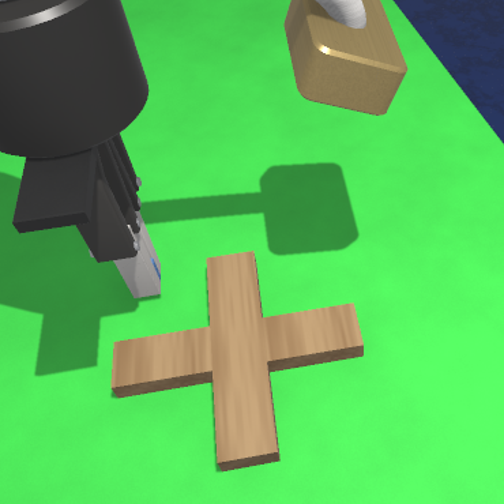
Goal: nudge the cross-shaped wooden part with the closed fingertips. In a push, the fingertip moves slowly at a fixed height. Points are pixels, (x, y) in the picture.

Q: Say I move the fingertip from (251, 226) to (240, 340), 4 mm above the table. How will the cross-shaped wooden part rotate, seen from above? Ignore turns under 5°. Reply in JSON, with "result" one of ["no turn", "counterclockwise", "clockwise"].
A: {"result": "no turn"}

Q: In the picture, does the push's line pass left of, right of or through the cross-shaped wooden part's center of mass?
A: Through it

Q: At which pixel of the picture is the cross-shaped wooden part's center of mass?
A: (239, 349)

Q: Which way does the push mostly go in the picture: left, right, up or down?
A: down
